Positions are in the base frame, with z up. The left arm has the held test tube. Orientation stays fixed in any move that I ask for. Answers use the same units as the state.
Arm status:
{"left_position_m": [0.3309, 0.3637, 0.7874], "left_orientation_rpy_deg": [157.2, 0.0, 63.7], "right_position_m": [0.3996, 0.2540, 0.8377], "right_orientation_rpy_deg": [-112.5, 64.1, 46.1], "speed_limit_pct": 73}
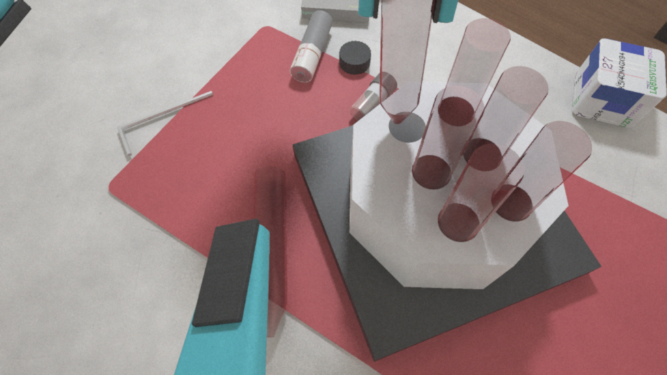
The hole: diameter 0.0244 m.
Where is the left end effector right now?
[0.3309, 0.3637, 0.7874]
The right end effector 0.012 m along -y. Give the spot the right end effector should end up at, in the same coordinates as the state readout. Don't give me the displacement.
[0.3996, 0.2420, 0.8377]
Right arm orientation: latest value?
[-112.5, 64.1, 46.1]
